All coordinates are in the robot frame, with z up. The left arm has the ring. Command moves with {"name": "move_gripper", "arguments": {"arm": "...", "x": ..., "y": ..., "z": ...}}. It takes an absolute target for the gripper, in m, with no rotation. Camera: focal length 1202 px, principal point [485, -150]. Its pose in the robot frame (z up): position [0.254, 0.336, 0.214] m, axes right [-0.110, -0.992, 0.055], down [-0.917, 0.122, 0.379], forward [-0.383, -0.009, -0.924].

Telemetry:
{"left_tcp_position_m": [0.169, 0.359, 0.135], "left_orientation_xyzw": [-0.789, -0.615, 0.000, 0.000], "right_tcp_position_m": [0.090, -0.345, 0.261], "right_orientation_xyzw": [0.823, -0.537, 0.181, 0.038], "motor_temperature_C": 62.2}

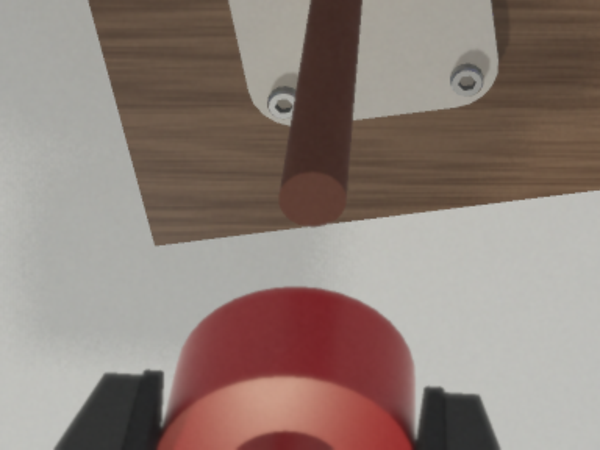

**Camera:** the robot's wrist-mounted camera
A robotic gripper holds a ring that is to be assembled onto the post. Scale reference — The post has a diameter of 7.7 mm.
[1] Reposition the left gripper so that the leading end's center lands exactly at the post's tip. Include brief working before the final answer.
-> Now at [0.169, 0.359, 0.135]
Move by [-0.001, 0.001, -0.027]
x: 0.169 - 0.001 = 0.168
y: 0.359 + 0.001 = 0.360
z: 0.135 - 0.027 = 0.108
=> {"name": "move_gripper", "arguments": {"arm": "left", "x": 0.168, "y": 0.360, "z": 0.108}}
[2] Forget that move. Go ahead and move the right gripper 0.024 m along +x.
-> {"name": "move_gripper", "arguments": {"arm": "right", "x": 0.114, "y": -0.345, "z": 0.261}}
